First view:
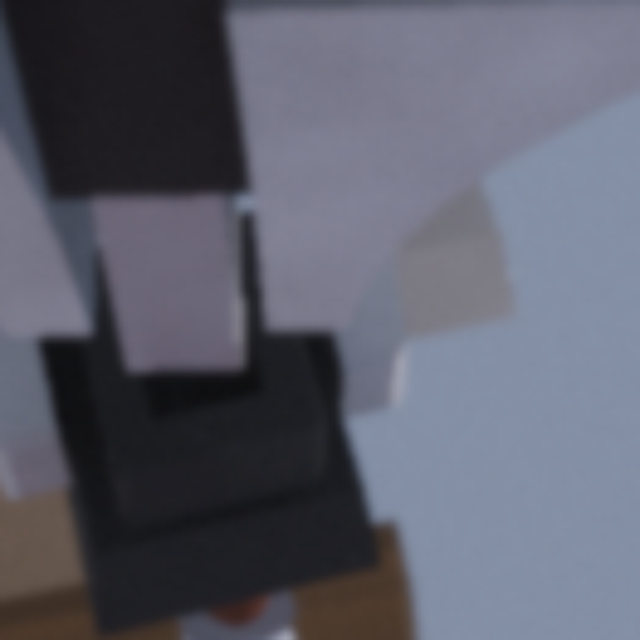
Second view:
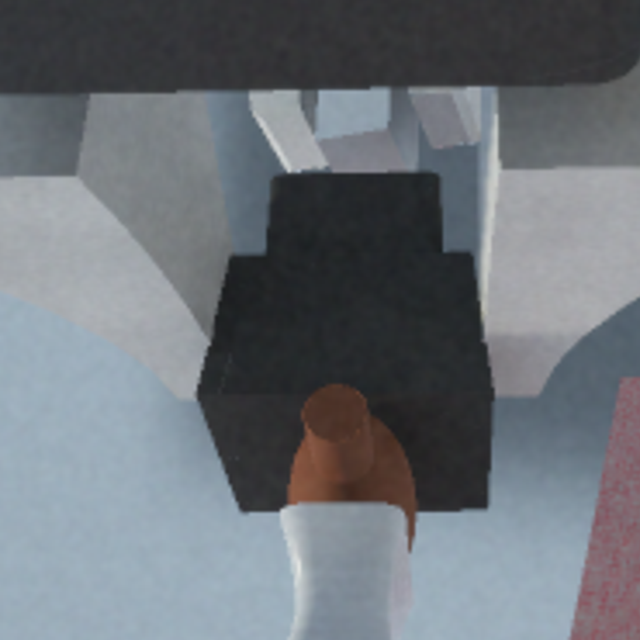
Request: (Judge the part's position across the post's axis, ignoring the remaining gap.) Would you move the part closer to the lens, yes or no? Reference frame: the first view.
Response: Yes

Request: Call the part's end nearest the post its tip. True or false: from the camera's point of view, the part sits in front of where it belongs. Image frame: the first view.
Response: False
